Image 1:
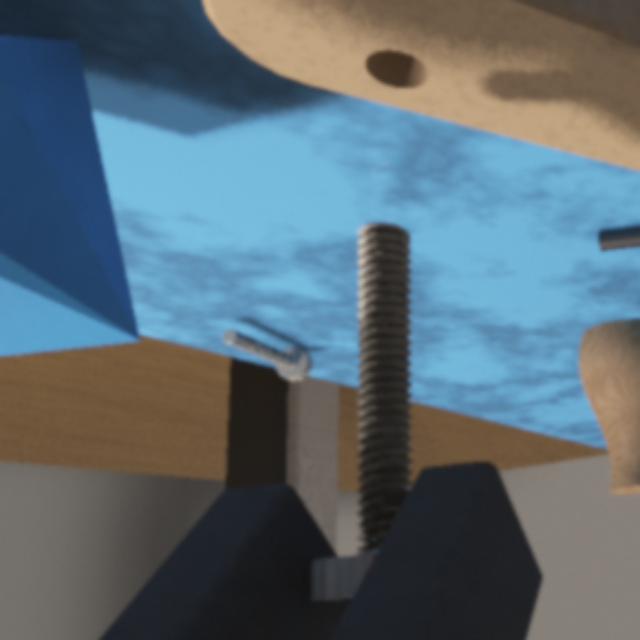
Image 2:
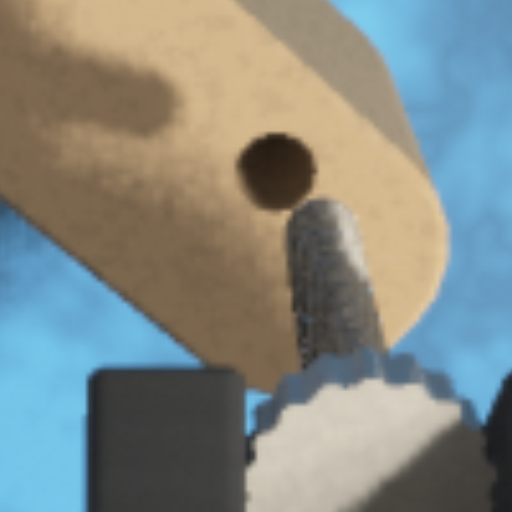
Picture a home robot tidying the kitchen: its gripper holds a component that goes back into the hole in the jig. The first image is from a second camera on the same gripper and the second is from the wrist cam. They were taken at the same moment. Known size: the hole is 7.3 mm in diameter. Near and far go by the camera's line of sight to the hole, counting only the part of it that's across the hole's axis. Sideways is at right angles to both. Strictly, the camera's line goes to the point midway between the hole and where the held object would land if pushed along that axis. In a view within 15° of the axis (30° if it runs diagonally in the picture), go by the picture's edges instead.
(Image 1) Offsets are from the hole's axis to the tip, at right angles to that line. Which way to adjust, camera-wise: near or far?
Near.
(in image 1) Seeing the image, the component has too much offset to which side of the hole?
The left
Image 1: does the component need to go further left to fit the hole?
no
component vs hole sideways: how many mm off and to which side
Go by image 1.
2 mm, left
